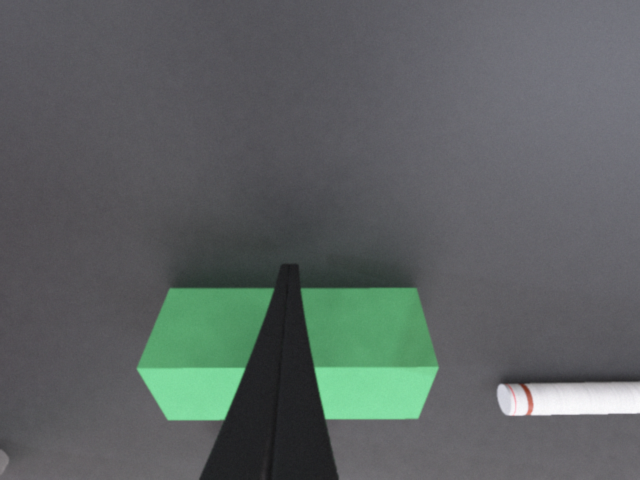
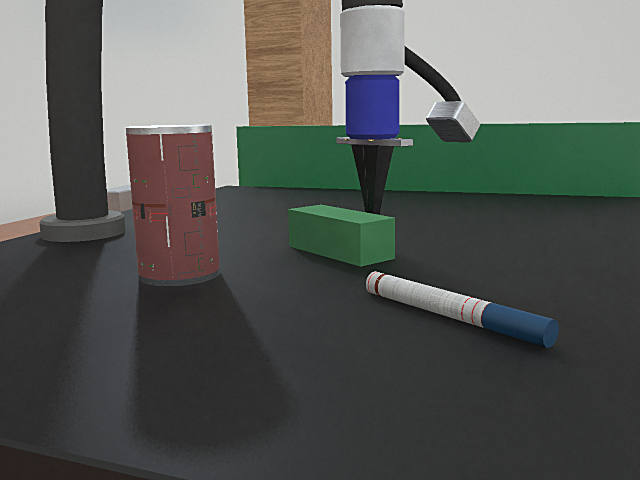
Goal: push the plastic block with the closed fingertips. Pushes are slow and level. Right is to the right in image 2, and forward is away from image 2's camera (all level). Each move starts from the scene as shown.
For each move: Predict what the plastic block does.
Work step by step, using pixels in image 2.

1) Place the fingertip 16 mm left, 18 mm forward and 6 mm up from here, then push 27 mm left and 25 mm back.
Center of mass: (339, 232)
Path: (355, 226) to (329, 231)
Looking along the push, its line passes 20 mm right of the center of mass.
Pushing on the right turns it counterclockwise.
Answer: It slides, and turns counterclockwise by about 15° (seen from above).

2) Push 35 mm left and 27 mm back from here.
Center of mass: (339, 232)
Path: (372, 235) to (337, 242)
The line of the push goes through the center of mass.
That leaves almost no lever to turn it.
Answer: It slides along with almost no turn.

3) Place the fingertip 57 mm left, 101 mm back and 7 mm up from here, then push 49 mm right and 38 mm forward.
Center of mass: (339, 232)
Path: (313, 254) to (369, 243)
Looking along the push, its line passes 45 mm right of the center of mass.
Pushing on the right turns it counterclockwise.
Answer: It slides, and turns counterclockwise by about 20° (seen from above).

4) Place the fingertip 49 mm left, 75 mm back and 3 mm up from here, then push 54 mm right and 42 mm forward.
Center of mass: (339, 232)
Path: (323, 250) to (380, 239)
Looking along the push, its line passes 29 mm right of the center of mass.
Pushing on the right turns it counterclockwise.
Answer: It slides, and turns counterclockwise by about 45° (seen from above).
